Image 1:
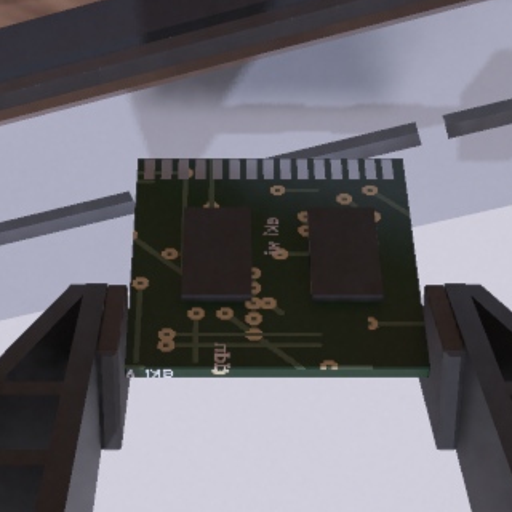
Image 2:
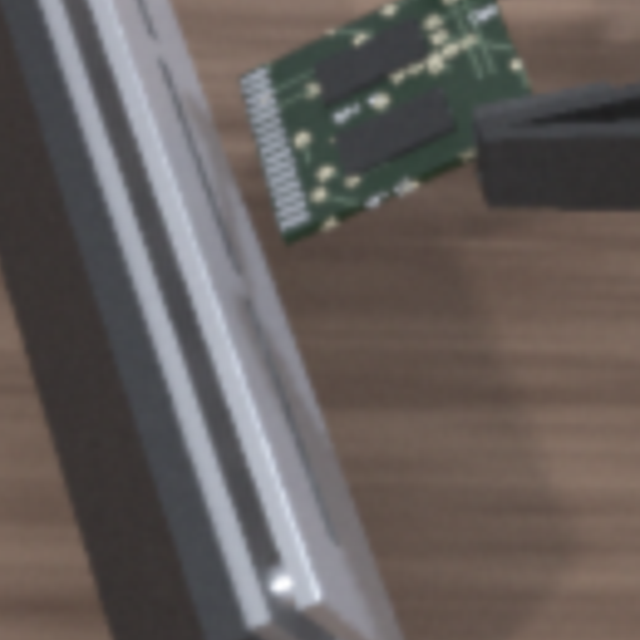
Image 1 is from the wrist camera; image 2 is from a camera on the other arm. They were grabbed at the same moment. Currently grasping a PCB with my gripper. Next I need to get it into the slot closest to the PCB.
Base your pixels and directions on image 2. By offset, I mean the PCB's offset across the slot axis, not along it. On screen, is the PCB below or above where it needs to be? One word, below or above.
below
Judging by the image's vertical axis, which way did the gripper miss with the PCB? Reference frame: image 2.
Down
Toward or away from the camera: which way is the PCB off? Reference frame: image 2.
Away from the camera
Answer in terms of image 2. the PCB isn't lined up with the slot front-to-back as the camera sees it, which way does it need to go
forward, toward the camera
